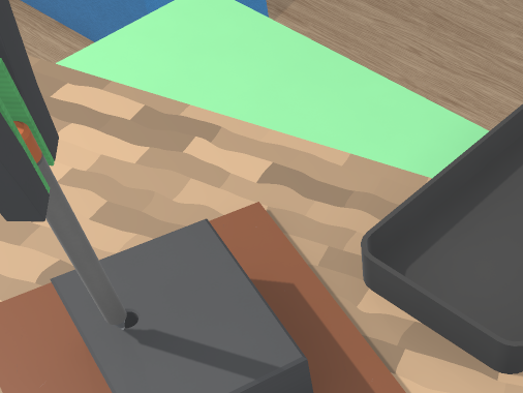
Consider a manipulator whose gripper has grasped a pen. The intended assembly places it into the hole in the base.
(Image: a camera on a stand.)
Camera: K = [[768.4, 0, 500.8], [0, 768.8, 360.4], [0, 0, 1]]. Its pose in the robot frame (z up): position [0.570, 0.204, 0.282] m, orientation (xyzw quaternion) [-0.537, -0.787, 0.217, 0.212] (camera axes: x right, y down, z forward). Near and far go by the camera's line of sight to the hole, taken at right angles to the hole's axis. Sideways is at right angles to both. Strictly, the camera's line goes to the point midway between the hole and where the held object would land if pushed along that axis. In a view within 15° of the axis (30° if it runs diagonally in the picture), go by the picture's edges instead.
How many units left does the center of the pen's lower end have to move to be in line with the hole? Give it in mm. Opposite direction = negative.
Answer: -2.7
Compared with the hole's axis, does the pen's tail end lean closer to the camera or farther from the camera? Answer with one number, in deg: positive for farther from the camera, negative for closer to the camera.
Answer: -10
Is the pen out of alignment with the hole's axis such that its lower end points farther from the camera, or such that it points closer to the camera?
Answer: Farther
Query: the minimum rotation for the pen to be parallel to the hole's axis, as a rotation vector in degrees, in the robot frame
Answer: [7, -7, 0]
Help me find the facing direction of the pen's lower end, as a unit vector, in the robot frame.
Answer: [-0.12, -0.13, -0.98]
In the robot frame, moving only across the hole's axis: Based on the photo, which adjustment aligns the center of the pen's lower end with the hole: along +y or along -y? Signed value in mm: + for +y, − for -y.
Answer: -1.8
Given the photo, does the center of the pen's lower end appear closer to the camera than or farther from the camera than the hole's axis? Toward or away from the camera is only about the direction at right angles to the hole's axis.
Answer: Closer
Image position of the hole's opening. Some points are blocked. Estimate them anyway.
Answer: [126, 318]
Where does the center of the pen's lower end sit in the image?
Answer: [123, 329]
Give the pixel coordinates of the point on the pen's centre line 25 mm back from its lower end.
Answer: [104, 294]
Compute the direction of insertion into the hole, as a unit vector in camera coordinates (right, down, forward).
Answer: [-0.10, 0.57, 0.82]
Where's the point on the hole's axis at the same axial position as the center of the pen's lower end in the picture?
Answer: [126, 318]
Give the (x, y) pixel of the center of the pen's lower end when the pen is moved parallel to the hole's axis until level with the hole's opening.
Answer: [123, 329]
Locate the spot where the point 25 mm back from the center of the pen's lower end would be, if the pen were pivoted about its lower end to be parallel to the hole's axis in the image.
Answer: [101, 284]
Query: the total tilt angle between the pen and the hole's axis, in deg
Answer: 10
